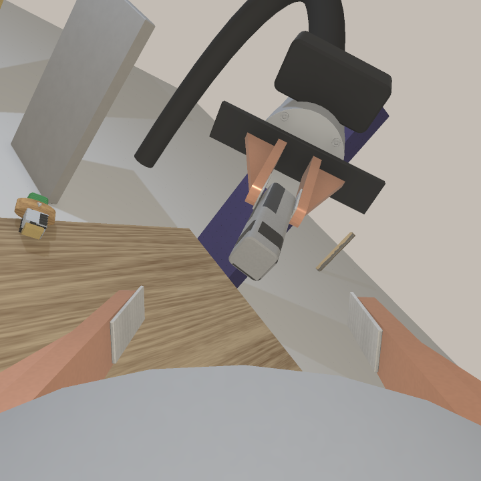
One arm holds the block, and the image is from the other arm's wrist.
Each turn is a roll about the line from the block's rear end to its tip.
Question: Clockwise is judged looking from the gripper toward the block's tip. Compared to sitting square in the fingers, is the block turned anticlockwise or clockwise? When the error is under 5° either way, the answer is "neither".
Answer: Anticlockwise

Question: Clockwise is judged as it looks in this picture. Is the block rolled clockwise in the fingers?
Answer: Yes
